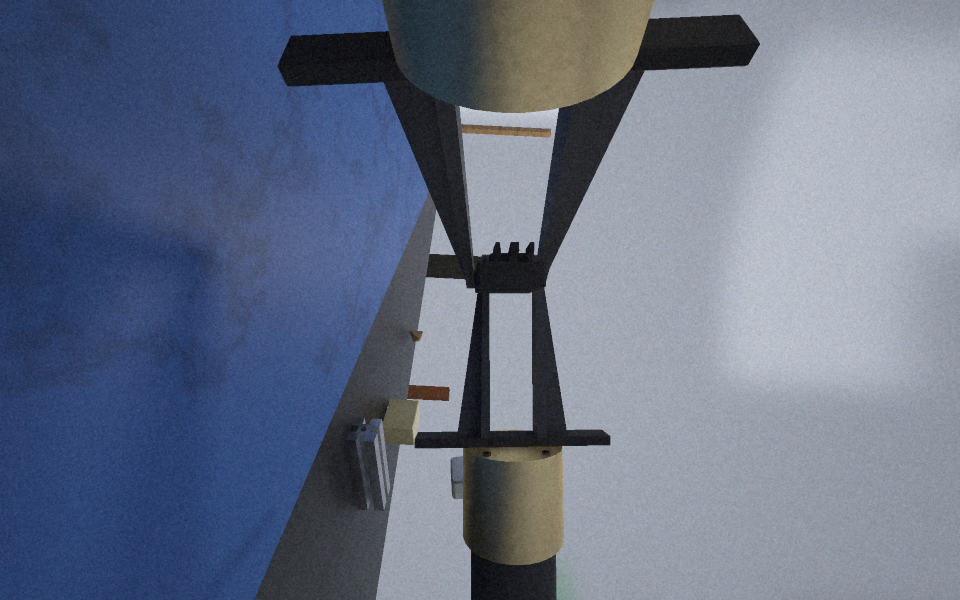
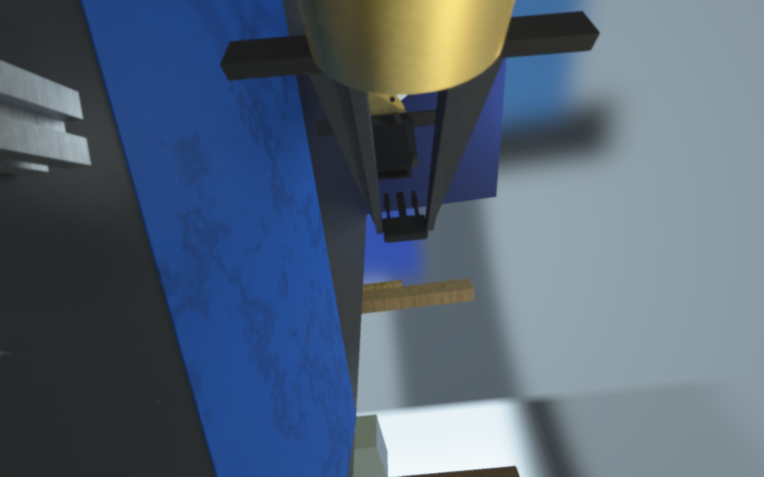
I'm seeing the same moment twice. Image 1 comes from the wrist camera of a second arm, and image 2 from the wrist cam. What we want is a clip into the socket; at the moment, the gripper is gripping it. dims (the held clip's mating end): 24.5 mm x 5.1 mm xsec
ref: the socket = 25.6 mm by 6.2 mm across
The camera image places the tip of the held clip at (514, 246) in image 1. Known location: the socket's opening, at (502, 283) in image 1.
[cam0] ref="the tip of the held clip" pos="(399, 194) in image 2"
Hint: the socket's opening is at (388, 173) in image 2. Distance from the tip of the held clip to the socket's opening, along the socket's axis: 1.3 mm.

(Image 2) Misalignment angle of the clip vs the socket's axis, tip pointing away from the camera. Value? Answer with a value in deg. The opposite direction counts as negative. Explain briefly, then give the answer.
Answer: If it were straight, the clip would be seen about 53° from end-on
It's seen about 45° from end-on
Its back end leans 53 - 45 = 8° nearer to the camera, so its tip points further from the camera
Answer: 8

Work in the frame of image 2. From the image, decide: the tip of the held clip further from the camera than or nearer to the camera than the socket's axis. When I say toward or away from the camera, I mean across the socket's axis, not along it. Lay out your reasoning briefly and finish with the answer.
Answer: Tip at (399, 194), socket at (388, 173)
Gap along the axis ≈ 1.3 mm
Pushed straight in, it lands at (399, 192)
Its miss has a component of 19.7 px further from the camera
Scale that way ≈ 0.92 px/mm
Offset = 19.7 / 0.92 = 21.4 mm
Answer: Further

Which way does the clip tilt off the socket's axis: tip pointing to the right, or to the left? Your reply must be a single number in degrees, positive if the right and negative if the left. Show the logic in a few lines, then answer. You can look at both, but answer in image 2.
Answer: Tip at (399, 194)
30 mm back along its center line: (404, 226)
If it were straight, that would be at (402, 229)
The difference has a component of 1.9 px to the right
At about 1.5 px/mm, that's 1.9 / 1.5 = 1.3 mm
Its back end leans asin(1.3 / 30) = 2° that way, so its tip points to the left
Answer: -2

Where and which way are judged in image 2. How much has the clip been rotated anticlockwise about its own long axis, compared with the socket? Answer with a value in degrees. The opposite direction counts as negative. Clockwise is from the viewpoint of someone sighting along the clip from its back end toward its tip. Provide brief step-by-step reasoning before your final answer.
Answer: Across its tip, its midline runs from (384, 195) to (414, 192)
Matched to the socket, that would run from (384, 195) to (414, 192)
So it's rolled about 0°
Answer: 0

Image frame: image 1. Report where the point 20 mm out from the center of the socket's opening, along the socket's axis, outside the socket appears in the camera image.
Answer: (499, 286)

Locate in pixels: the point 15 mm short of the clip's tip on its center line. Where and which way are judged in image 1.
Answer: (512, 254)

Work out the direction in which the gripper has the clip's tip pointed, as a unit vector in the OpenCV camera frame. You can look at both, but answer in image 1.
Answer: [0.01, -0.19, -0.98]

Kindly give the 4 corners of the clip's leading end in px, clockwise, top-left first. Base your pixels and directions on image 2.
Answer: (384, 193), (414, 190), (414, 195), (384, 198)

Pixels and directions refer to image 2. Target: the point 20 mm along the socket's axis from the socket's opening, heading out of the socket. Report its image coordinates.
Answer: (390, 198)

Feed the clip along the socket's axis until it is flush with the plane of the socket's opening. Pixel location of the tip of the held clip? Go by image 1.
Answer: (515, 245)
